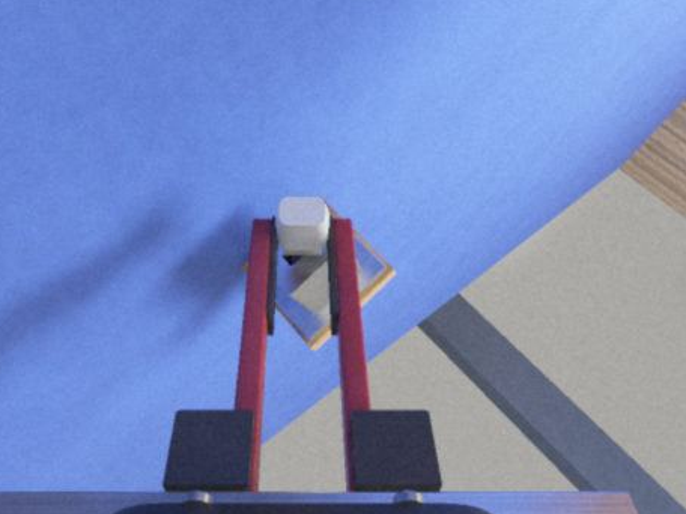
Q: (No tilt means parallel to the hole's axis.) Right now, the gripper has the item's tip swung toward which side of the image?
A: Left

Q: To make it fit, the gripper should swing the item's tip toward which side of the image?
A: Right

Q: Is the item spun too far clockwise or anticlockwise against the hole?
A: clockwise

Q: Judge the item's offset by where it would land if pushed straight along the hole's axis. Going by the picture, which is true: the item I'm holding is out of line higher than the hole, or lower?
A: lower

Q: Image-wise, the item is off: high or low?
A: Low

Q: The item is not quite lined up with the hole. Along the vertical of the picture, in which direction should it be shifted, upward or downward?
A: Upward

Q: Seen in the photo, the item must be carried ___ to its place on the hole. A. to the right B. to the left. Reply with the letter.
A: B

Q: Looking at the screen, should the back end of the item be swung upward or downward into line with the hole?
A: downward

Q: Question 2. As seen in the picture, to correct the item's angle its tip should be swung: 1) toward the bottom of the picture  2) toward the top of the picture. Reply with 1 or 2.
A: 2
